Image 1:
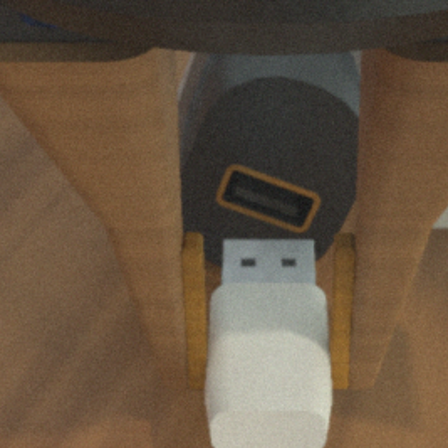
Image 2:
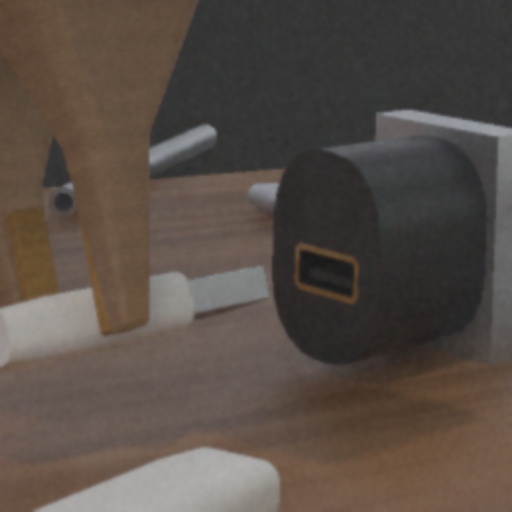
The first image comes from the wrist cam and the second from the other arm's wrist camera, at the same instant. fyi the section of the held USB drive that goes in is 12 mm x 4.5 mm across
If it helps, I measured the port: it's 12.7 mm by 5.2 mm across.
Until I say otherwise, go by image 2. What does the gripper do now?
Roll the held USB drive 22° clockwise, as seen from its back end. Then slide it straight in.
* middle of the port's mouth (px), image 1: (268, 199)
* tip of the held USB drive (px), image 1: (268, 253)
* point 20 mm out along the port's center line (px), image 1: (268, 278)
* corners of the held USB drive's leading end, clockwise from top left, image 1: (223, 238), (313, 238), (312, 267), (224, 267)
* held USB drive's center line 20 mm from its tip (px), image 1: (268, 344)
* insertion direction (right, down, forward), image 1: [0.00, -0.71, 0.70]
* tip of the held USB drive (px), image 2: (242, 290)
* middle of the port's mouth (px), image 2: (326, 273)
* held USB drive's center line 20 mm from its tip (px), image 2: (107, 318)
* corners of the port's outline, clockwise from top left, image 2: (299, 248), (354, 263), (353, 298), (298, 282)
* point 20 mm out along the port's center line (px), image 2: (204, 298)
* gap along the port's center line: 14 mm
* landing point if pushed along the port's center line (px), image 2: (326, 272)
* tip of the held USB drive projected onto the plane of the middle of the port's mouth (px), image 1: (268, 199)
